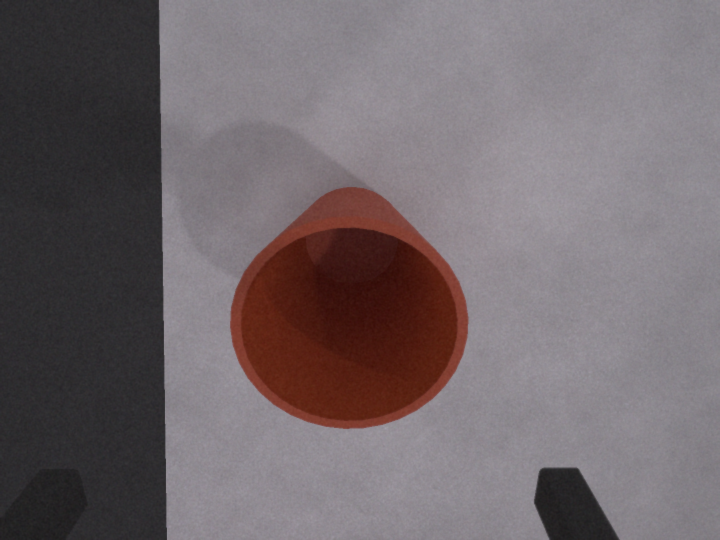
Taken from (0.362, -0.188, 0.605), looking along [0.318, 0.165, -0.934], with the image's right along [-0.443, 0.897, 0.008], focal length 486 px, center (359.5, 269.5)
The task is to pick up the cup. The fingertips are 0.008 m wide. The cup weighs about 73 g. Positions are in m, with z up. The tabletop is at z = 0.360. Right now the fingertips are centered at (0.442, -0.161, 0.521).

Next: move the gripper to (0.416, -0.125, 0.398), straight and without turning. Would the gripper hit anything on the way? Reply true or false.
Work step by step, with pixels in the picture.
Path of the gripper's tip: (311, 486) to (430, 262)
Height above the table: 0.161 m to 0.038 m
After 0.063 m, a finger hits the cup at (233, 328).
Answer: true
